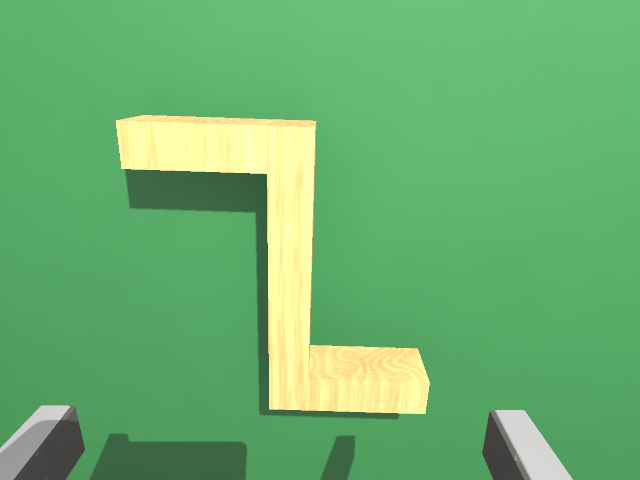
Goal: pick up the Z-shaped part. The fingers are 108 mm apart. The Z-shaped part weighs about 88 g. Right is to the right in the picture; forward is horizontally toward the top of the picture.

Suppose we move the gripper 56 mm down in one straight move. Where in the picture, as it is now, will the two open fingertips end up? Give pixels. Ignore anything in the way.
[155, 320] and [434, 322]

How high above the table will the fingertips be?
60 mm

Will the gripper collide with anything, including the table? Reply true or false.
false

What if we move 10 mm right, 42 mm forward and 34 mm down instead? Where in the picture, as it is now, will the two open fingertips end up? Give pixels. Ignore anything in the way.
[144, 238] and [496, 241]

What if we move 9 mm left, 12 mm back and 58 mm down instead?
[140, 343] and [409, 345]

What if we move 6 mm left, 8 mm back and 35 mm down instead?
[120, 371] and [430, 374]
